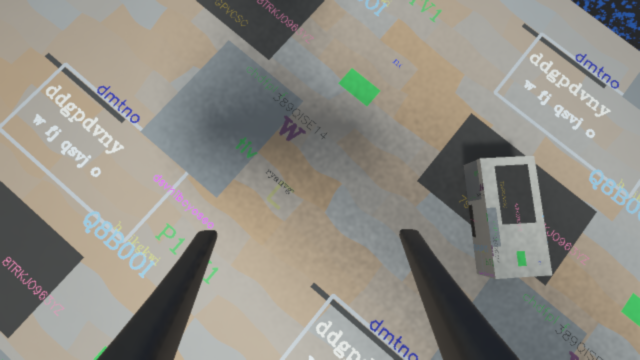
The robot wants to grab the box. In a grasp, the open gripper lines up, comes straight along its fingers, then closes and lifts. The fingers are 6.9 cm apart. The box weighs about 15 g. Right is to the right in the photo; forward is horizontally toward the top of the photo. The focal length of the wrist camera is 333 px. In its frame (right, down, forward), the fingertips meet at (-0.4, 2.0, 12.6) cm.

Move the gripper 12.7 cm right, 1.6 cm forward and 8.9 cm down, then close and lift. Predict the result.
It's held firmly, and lifts cleanly.
